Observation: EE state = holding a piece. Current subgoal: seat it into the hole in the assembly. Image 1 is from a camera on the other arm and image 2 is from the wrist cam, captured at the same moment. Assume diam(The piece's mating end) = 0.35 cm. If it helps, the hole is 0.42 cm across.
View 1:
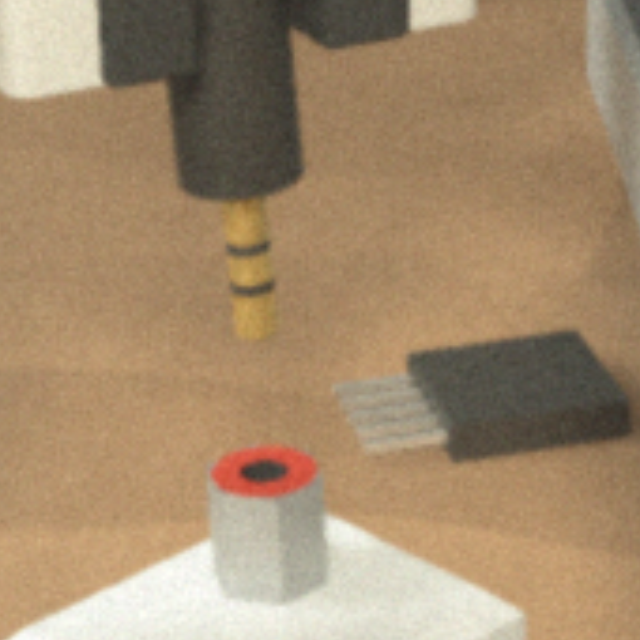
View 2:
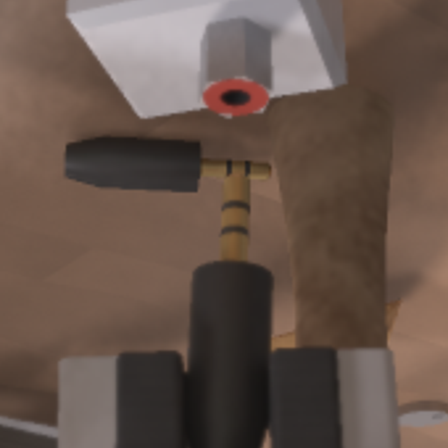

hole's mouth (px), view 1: (264, 471)
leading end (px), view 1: (257, 334)
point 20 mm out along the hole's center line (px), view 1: (250, 249)
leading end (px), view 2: (237, 178)
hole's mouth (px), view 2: (235, 97)
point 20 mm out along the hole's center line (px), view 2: (236, 230)
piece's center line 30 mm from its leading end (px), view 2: (227, 401)
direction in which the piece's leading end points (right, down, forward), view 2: [0.04, -0.94, 0.34]
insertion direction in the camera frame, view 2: [0.00, -0.94, 0.33]
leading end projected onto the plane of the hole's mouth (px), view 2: (236, 97)
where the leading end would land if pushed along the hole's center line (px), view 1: (266, 470)
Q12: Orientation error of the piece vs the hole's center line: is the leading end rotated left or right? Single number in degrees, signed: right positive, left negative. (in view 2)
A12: 2
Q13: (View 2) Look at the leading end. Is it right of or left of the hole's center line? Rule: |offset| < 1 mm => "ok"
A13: ok
